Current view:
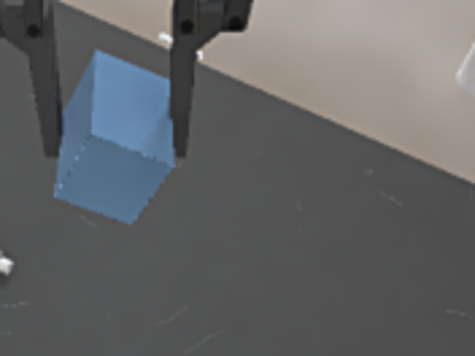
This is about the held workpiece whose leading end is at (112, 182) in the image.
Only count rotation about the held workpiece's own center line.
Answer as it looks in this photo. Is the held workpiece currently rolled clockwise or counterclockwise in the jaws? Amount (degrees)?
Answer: 28 deg clockwise

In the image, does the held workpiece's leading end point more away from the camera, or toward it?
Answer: toward

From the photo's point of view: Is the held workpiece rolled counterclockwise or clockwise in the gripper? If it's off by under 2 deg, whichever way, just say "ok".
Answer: clockwise
